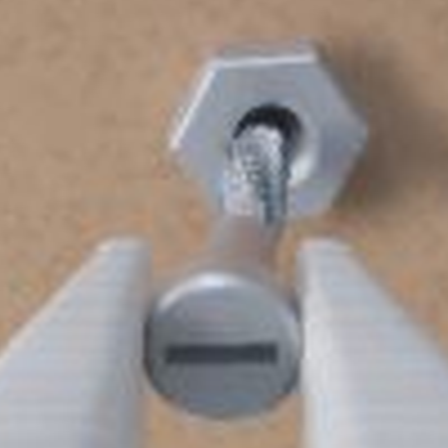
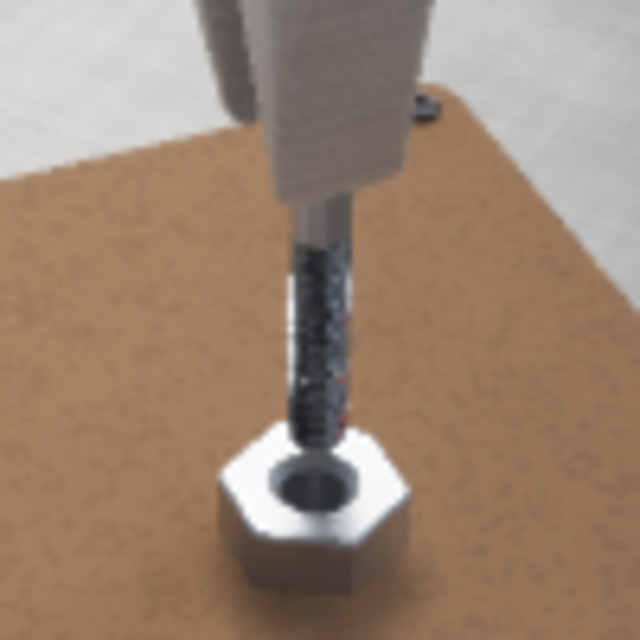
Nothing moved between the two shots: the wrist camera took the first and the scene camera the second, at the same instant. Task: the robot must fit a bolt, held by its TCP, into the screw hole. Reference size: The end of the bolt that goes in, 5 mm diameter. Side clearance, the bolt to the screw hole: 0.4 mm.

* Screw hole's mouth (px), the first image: (270, 143)
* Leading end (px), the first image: (261, 155)
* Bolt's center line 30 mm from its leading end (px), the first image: (230, 307)
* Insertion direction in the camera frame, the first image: [0.00, -0.30, 0.96]
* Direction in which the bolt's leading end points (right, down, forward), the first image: [0.08, -0.28, 0.96]
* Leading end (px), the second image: (316, 436)
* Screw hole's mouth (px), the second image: (314, 482)
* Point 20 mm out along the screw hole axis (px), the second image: (321, 289)
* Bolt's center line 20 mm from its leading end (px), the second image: (321, 228)
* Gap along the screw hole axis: 4.1 mm
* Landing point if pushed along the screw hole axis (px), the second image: (315, 474)
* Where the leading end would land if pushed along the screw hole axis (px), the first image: (260, 138)
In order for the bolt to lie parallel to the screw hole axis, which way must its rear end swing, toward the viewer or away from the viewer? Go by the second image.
Toward
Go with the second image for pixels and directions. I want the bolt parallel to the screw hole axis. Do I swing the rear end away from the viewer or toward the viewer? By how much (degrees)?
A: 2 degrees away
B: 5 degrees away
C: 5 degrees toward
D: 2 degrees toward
C
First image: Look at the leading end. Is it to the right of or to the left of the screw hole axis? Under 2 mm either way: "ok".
ok
